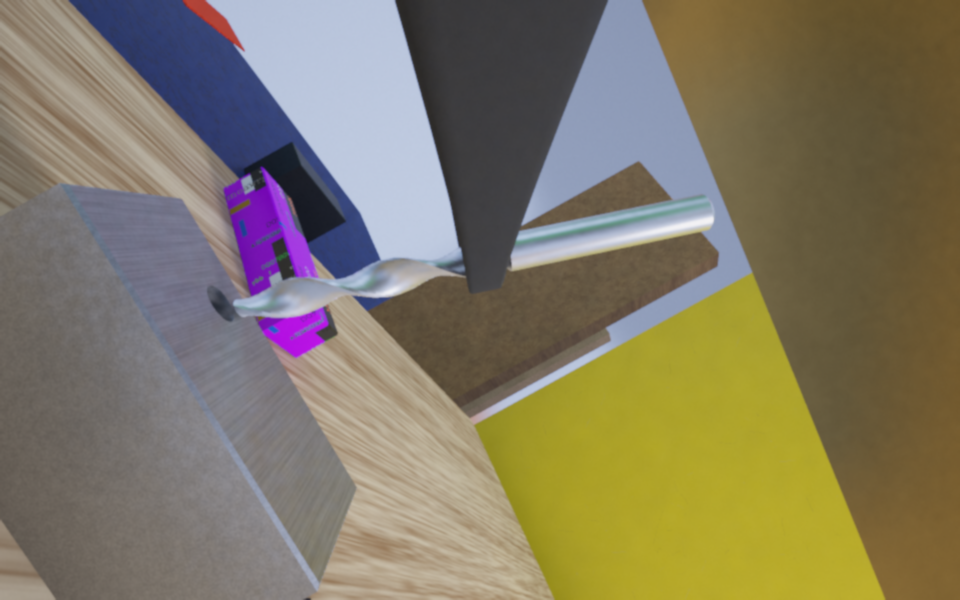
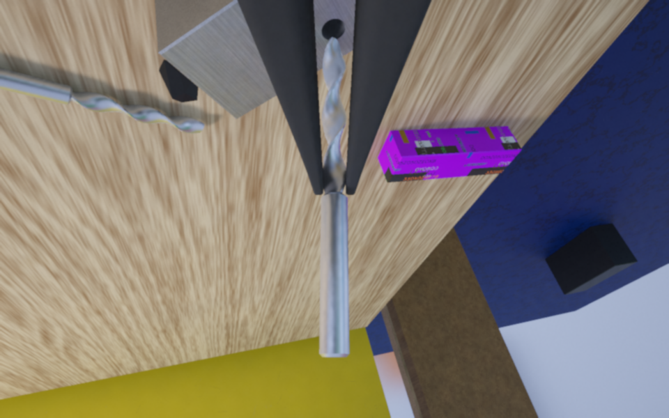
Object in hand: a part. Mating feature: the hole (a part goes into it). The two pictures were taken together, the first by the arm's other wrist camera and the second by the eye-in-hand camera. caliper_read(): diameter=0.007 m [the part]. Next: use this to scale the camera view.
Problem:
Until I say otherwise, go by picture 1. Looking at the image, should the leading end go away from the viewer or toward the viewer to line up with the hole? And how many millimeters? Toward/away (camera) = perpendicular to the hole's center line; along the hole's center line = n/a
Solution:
4 mm toward

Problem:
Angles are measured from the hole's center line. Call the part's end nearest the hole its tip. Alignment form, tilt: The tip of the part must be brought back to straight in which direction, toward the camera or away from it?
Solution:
The tip must be brought back 2° away from the camera.

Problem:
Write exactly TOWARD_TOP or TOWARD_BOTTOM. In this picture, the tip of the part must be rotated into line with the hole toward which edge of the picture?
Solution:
TOWARD_BOTTOM

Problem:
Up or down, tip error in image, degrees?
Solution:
Up 18°
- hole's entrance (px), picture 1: [220, 303]
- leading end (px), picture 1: [240, 308]
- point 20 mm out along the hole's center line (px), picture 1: [321, 247]
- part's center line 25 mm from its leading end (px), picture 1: [378, 279]
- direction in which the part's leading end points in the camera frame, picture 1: [-0.98, 0.21, -0.07]
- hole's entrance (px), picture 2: [333, 29]
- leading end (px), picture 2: [334, 45]
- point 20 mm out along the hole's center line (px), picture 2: [351, 76]
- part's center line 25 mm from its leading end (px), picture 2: [334, 117]
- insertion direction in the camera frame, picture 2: [-0.25, -0.84, 0.49]
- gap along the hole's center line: 1 mm
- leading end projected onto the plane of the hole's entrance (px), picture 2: [333, 43]
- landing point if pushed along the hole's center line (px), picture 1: [235, 310]

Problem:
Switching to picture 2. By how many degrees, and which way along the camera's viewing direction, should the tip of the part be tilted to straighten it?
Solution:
6° away from the camera

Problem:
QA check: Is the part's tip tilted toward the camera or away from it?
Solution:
The tip is tilted 6° toward the camera.
